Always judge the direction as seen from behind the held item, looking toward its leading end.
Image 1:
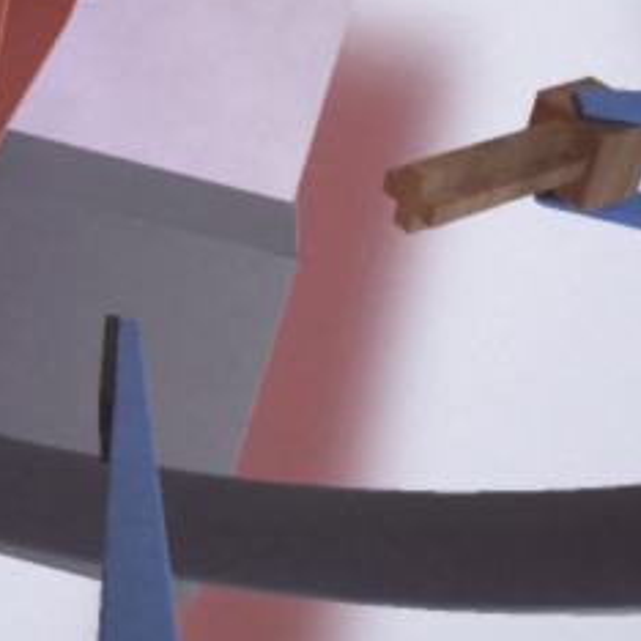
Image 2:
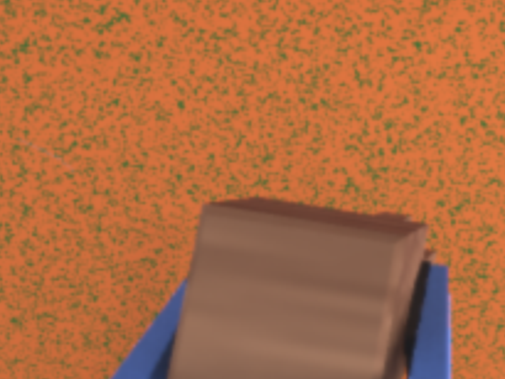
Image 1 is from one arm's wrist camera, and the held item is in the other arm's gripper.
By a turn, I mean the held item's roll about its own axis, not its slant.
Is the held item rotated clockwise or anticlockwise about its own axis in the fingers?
clockwise

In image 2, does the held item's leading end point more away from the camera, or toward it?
away

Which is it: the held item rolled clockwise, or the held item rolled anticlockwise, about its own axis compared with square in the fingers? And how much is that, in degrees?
clockwise, 9 deg
